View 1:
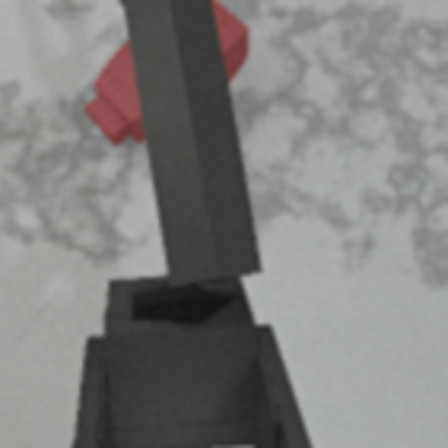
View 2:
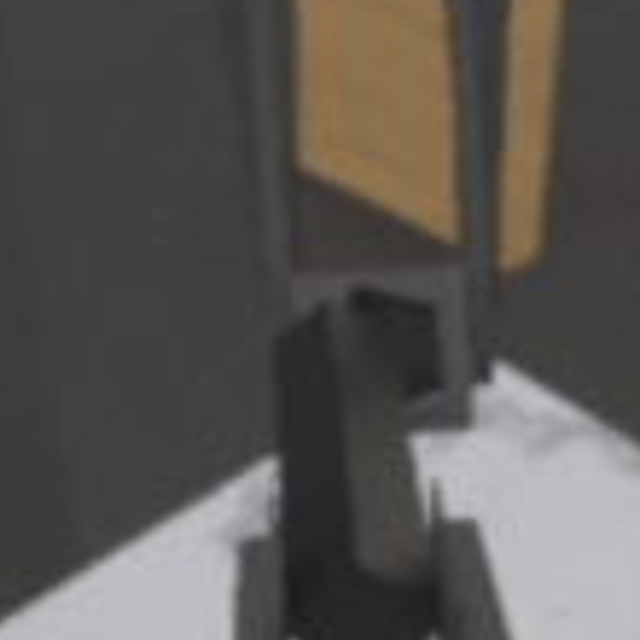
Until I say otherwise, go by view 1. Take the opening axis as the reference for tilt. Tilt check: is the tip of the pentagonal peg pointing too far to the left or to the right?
right

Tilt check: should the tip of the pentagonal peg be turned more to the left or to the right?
left

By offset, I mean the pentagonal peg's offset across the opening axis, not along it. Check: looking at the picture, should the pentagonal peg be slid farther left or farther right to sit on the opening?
Farther left

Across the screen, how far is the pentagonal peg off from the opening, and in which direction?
6.8 mm to the right

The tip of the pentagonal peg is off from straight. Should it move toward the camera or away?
away
